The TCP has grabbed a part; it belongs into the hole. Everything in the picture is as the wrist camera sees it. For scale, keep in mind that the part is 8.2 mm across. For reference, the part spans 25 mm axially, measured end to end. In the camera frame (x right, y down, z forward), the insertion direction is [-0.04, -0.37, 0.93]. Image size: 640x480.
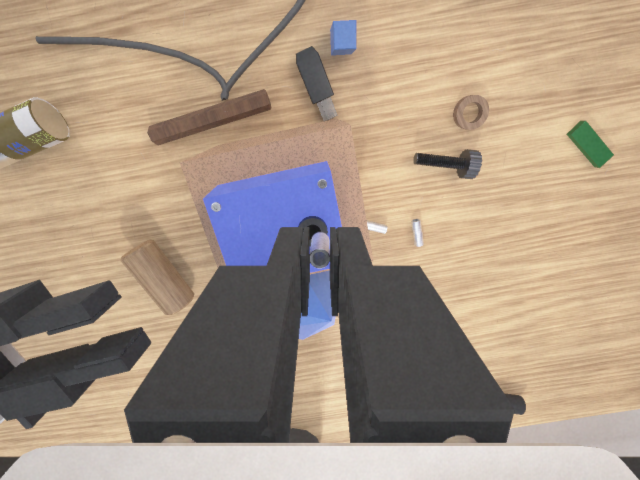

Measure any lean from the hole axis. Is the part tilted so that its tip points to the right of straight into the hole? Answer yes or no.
yes

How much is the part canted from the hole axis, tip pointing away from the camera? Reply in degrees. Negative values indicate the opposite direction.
+5

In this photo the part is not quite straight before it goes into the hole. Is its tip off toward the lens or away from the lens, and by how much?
Away from the lens, 5°

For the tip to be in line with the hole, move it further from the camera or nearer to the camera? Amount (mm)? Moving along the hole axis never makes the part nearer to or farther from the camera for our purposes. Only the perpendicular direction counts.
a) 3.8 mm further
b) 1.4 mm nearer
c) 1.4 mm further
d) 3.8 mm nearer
a

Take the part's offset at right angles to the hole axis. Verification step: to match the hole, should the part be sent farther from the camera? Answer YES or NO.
YES

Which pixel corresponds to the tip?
[320, 240]

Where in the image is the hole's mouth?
[312, 232]

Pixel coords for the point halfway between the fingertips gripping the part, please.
[319, 253]

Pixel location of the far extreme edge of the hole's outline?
[313, 240]

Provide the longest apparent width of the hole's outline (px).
17 px

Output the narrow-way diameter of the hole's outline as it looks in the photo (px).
16 px

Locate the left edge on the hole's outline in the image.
[304, 233]

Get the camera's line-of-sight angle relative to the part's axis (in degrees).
17°

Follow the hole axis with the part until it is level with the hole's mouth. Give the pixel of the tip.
[318, 225]
